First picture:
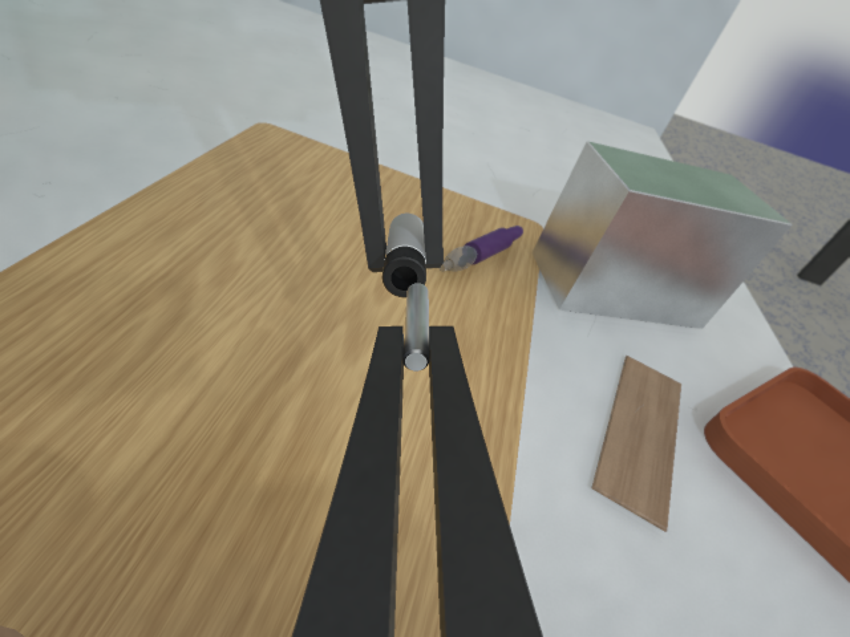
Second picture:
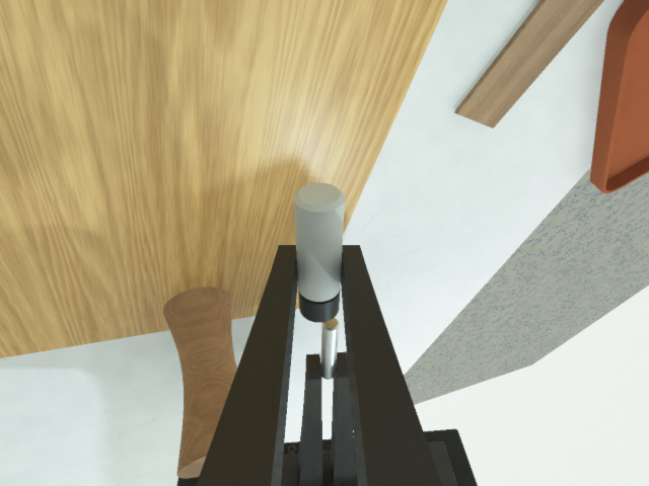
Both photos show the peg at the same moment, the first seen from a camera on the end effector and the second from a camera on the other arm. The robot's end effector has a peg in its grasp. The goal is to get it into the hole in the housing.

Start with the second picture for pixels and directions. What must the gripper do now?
Move the peg 3.3 mm left and 0.5 mm towards the camera. Then guide it straight in.
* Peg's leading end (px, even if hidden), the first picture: (417, 291)
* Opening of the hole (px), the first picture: (404, 278)
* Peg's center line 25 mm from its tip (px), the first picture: (416, 351)
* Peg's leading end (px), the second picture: (330, 322)
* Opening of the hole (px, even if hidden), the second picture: (319, 307)
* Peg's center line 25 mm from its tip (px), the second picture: (328, 368)
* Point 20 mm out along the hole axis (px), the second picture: (319, 349)
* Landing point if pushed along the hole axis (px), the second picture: (331, 306)
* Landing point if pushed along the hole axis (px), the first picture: (417, 279)
